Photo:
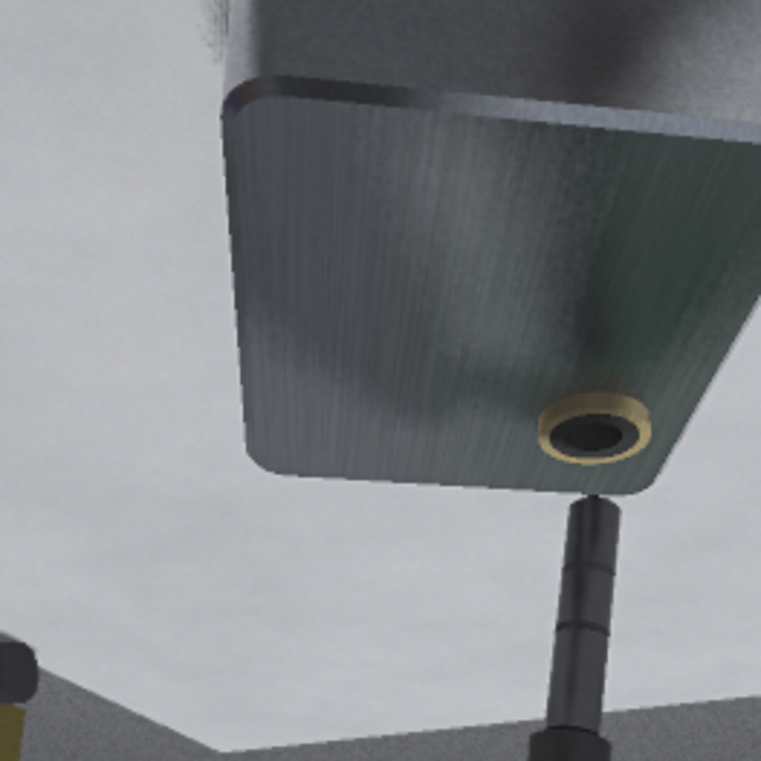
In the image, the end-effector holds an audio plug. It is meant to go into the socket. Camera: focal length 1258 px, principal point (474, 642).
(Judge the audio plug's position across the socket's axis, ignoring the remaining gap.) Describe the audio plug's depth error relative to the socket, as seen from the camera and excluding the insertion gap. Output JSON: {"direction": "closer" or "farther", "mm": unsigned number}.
{"direction": "farther", "mm": 1.7}
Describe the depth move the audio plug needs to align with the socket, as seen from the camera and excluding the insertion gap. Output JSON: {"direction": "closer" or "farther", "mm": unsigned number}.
{"direction": "closer", "mm": 1.7}
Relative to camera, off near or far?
Far
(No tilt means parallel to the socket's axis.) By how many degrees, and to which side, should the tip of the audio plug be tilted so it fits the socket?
7° to the left
